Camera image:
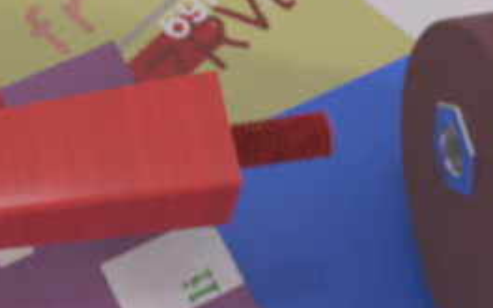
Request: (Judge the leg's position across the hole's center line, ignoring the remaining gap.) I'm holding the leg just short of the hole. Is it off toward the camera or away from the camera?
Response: It's off toward the camera.

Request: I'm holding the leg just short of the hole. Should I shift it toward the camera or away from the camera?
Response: I should shift it away from the camera.

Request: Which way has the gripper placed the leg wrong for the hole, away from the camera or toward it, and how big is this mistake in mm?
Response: Toward the camera, 2.7 mm.

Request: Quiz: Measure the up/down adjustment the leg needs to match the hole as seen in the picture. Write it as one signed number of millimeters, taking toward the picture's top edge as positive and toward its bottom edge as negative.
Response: -7.2 mm

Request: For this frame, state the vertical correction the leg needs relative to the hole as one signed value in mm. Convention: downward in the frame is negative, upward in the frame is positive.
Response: -7.2 mm

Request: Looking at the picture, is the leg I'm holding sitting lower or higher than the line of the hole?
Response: higher

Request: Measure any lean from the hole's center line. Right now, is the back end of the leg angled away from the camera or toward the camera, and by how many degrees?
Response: Toward the camera, 3 degrees
